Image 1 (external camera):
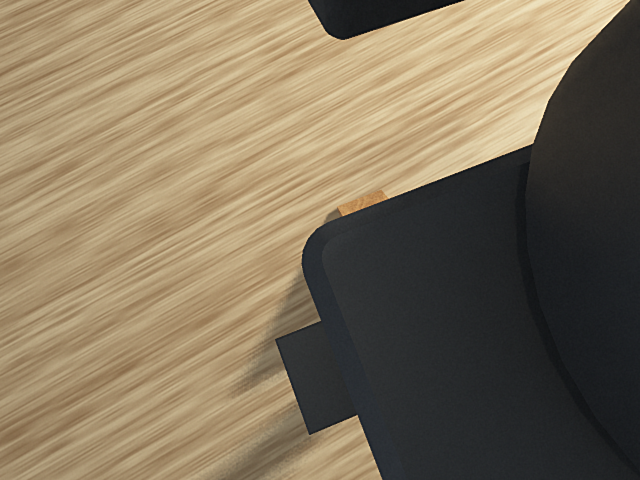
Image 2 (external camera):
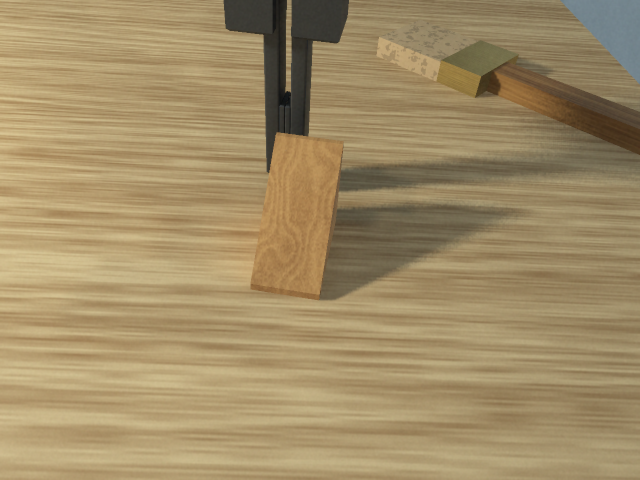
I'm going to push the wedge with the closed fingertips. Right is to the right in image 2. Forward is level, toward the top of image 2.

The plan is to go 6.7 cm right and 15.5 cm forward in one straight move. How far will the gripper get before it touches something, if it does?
About 13.2 cm
